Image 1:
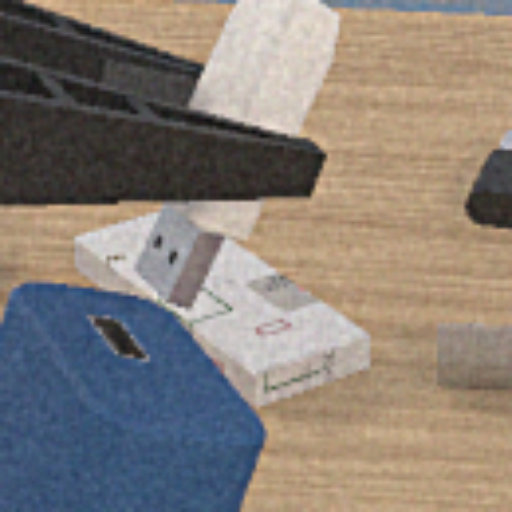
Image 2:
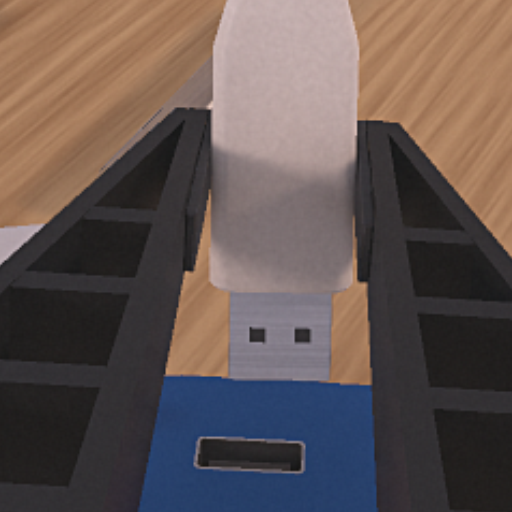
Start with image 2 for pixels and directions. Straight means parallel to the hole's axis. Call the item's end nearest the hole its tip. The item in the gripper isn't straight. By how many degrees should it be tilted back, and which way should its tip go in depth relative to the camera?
8°, tip away from the camera
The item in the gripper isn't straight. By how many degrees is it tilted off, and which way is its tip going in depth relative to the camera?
8°, tip toward the camera
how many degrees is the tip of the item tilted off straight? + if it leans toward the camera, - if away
+8°
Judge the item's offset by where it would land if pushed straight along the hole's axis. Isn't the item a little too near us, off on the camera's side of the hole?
No
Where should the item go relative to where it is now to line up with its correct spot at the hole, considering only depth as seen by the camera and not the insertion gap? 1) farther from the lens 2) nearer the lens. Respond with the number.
2
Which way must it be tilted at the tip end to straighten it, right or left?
left
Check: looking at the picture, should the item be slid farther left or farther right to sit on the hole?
Farther left
